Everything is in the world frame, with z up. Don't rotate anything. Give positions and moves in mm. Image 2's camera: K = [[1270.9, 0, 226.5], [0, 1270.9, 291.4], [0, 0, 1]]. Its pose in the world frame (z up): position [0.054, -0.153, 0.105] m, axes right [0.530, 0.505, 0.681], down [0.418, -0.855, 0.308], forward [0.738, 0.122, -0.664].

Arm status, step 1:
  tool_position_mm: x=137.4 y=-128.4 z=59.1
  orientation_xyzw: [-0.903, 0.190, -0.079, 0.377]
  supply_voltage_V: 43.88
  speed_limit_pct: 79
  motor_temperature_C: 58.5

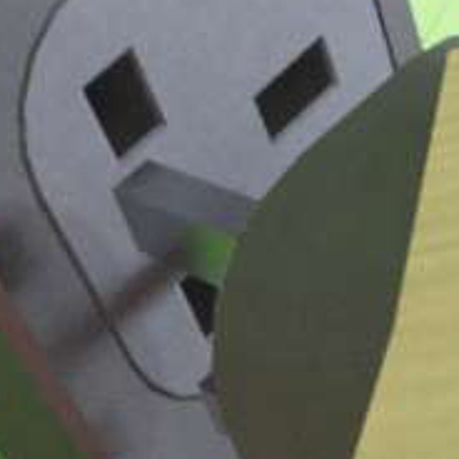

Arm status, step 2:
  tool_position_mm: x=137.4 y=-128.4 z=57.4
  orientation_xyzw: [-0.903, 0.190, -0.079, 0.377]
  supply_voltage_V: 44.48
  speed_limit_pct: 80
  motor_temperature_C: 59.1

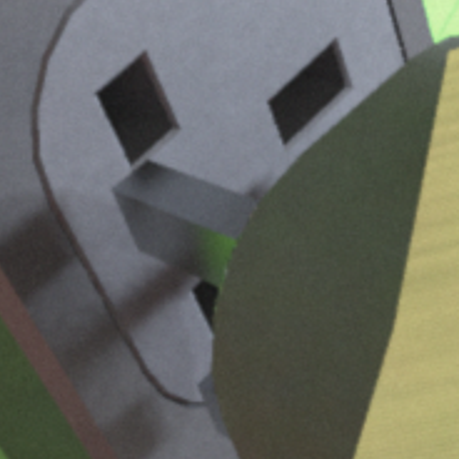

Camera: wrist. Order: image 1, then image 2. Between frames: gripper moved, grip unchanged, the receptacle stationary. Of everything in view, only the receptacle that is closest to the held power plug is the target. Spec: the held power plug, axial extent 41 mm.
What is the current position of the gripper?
x=137.4 y=-128.4 z=57.4

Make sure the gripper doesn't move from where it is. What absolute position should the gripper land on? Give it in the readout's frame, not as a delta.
x=137.4 y=-128.4 z=57.4
